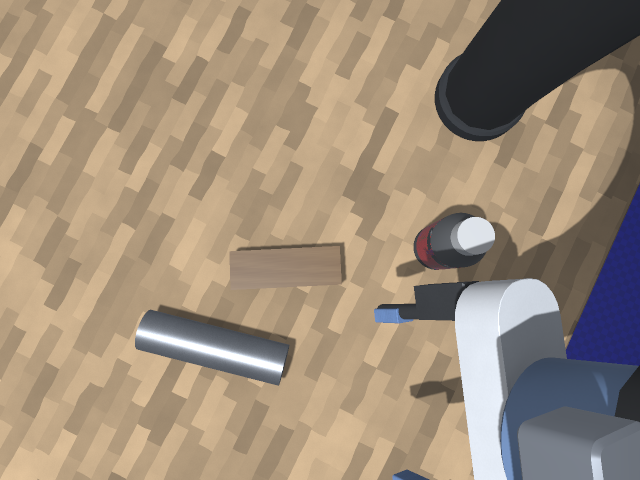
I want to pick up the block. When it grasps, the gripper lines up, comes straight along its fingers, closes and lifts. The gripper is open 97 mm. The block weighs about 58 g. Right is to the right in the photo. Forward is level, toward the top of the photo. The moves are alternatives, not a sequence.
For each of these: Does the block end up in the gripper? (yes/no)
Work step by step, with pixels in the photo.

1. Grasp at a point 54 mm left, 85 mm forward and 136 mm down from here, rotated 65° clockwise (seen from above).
Open fingertips: (269, 297) and (355, 245)
Their height above the table: 14 mm
Way in: clear.
The fingers overlap it by 16 mm from their tips.
They meet a corner or a slope.
That's too steep for friction to hold.
Answer: no

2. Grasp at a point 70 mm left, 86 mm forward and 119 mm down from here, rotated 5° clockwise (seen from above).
Open fingertips: (294, 217) and (296, 321)
Their height above the table: 31 mm
Way in: clear.
Between the pads: nothing. They close 4 mm short of it.
Answer: no

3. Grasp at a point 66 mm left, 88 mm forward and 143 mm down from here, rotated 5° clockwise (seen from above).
Open fingertips: (300, 218) and (300, 317)
Their height above the table: 7 mm
Way in: clear.
The fingers overlap it by 24 mm from their tips.
Width at the pads: 36 mm
Once gripped, the pads press on it head-on.
Weight: about 58 g
Center of mass: (286, 268)
The pads can hold that.
Answer: yes

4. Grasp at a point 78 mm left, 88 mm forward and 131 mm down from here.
Open fingertips: (282, 217) and (292, 318)
Their height above the table: 19 mm
Way in: clear.
The fingers overlap it by 10 mm from their tips.
Width at the pads: 36 mm
Once gripped, the pads press on it head-on.
Weight: about 58 g
Center of mass: (286, 268)
The pads can hold that.
Answer: yes

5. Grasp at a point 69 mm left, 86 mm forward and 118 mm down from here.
Open fingertips: (291, 217) and (300, 321)
Their height above the table: 31 mm
Way in: clear.
Between the pads: nothing. They close 4 mm short of it.
Answer: no
